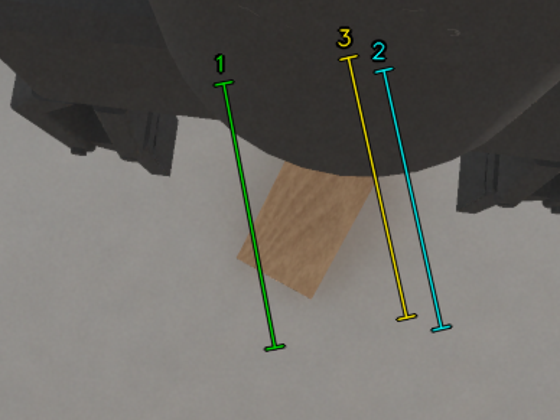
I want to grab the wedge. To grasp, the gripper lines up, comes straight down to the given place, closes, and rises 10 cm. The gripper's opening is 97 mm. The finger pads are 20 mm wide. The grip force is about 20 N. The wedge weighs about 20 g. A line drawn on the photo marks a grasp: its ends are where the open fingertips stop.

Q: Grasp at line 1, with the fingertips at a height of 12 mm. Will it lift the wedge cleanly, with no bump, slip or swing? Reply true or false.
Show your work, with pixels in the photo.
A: Open fingertips: (223, 83) and (274, 347)
Way in: clear.
The fingers overlap it by 4 mm from their tips.
They meet a corner or a slope.
That's too steep for friction to hold.
Answer: false
